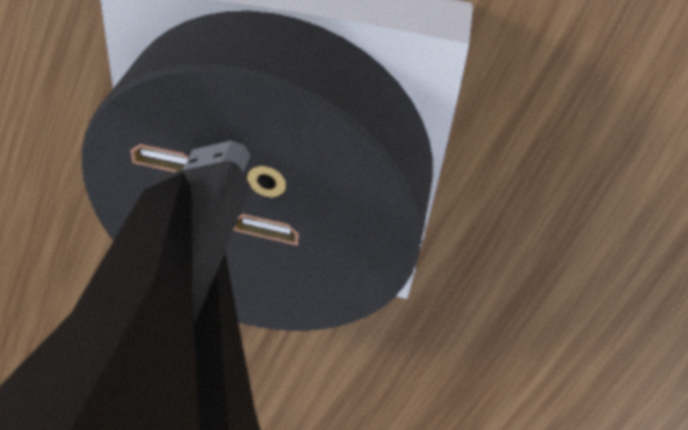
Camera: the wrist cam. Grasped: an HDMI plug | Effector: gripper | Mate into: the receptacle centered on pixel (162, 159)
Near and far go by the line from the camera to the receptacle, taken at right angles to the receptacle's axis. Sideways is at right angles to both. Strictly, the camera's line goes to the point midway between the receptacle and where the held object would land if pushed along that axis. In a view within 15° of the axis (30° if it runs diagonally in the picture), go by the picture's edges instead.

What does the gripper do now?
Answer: Roll the HDMI plug 28° clockwise, as seen from its rear end. Move the HDMI plug 9.4 mm left and 12.3 mm farther from the camera. Then slide it straight in.
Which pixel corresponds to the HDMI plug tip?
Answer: (217, 152)
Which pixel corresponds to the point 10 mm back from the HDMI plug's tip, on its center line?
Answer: (201, 185)
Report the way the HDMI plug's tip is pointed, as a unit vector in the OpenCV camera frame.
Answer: [0.30, -0.69, 0.66]
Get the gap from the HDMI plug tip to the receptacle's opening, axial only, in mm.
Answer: 1.9 mm
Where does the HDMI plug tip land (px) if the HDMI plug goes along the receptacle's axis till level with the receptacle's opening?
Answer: (220, 146)
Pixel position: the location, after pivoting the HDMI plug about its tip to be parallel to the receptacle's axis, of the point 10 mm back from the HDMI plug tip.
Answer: (200, 183)
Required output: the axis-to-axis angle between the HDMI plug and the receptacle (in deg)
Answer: 2°
